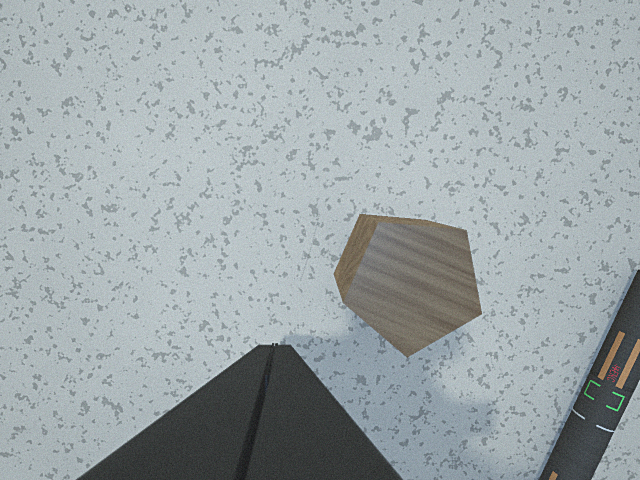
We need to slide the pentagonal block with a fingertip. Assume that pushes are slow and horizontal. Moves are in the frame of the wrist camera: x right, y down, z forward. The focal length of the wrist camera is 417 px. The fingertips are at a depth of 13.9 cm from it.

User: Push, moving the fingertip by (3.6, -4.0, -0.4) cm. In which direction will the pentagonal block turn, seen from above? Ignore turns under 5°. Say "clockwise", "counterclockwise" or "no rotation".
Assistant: clockwise

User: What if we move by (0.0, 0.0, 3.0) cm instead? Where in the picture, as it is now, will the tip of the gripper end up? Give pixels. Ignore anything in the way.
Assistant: (283, 338)

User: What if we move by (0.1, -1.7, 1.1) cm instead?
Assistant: (282, 304)

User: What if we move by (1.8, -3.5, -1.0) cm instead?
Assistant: (329, 257)

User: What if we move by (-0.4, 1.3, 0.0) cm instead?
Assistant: (263, 399)

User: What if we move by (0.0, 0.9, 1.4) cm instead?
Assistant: (279, 372)
